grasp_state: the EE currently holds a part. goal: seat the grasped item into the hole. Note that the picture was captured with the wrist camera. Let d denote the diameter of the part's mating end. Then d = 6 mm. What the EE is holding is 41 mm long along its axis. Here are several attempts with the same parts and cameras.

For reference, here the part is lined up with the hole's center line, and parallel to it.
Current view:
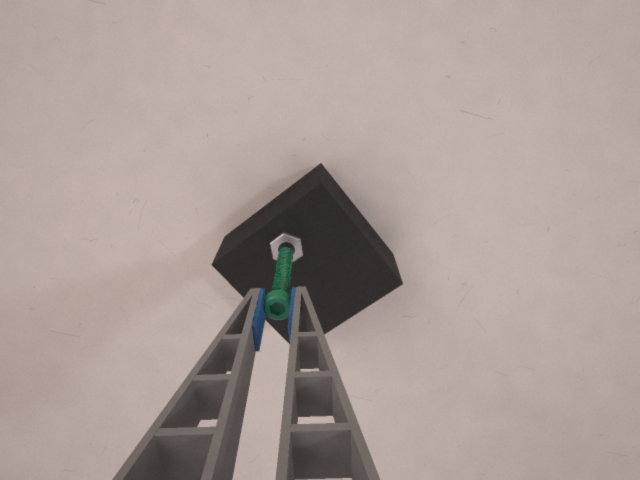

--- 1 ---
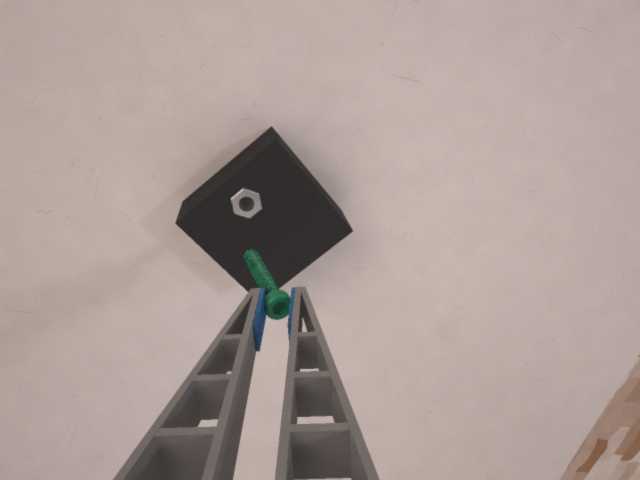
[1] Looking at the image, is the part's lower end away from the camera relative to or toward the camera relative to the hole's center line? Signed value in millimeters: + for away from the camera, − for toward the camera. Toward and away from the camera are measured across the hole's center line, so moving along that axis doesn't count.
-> 11.6
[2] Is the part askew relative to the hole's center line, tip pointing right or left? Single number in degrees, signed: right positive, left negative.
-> -12
